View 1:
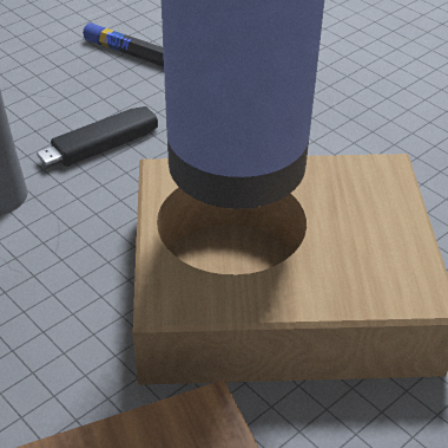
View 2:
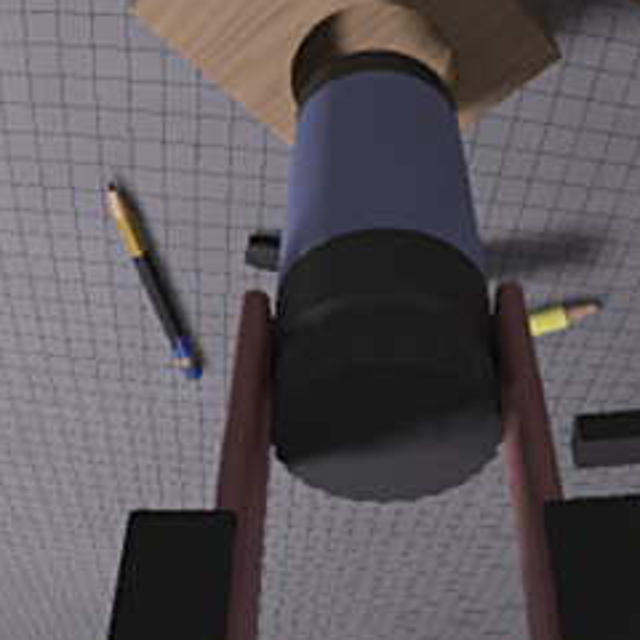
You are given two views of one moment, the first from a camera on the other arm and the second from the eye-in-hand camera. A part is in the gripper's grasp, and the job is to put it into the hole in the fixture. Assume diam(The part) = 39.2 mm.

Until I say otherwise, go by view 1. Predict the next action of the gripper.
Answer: It's lined up and straight, so slide it straight in.
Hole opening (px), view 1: [231, 220]
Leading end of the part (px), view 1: [236, 168]
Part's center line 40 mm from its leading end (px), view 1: [241, 42]
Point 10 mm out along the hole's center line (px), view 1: [232, 195]
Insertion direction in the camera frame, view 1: [0.00, 0.69, 0.72]
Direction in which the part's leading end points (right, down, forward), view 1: [0.00, 0.69, 0.72]
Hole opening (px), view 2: [375, 80]
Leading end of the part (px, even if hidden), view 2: [376, 116]
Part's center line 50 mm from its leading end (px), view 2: [380, 245]
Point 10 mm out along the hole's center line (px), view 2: [375, 98]
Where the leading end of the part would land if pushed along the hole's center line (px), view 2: [374, 76]
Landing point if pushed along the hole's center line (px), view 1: [235, 222]
